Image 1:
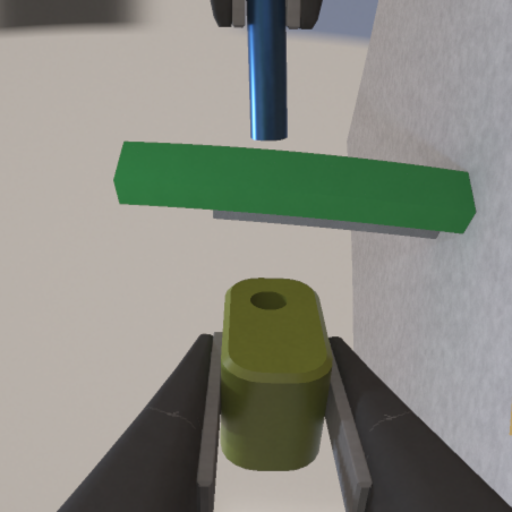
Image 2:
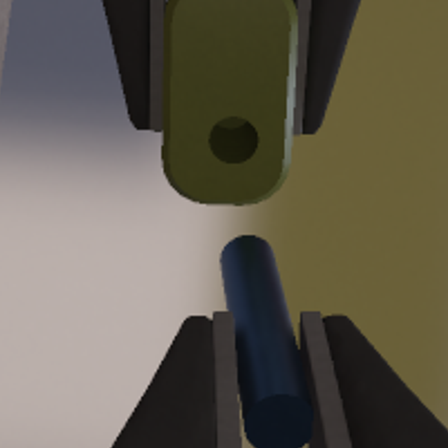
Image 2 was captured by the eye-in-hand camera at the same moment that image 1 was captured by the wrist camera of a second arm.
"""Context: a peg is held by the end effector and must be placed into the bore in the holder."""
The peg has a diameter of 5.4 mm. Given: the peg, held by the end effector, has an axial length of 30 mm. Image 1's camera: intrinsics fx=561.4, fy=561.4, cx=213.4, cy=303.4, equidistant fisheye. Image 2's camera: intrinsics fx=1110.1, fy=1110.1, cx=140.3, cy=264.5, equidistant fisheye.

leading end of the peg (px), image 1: (269, 136)
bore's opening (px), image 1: (268, 300)
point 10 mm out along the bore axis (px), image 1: (271, 242)
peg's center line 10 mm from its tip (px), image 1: (267, 69)
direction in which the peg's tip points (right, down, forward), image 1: [0.05, 0.86, 0.51]
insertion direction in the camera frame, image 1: [0.00, 0.86, 0.50]
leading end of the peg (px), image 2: (247, 260)
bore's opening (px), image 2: (233, 140)
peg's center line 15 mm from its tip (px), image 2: (261, 331)
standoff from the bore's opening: 25.2 mm
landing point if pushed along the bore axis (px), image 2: (238, 172)
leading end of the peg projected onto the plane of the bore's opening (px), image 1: (263, 288)
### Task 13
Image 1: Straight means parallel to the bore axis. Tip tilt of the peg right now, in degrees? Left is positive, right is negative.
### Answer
-3°
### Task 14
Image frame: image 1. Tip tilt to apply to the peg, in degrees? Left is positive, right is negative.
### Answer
+3°
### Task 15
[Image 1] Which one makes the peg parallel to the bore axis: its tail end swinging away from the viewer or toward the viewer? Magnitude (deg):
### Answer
away, 1°
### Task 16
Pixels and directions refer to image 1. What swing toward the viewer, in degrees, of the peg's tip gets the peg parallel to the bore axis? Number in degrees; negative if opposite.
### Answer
1
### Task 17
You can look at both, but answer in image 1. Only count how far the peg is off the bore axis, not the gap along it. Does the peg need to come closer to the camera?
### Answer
Yes.
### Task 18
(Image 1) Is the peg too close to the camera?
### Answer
No.
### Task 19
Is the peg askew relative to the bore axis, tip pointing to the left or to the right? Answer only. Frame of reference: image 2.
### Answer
left
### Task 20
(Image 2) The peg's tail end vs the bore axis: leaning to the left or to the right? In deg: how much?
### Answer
right, 3°
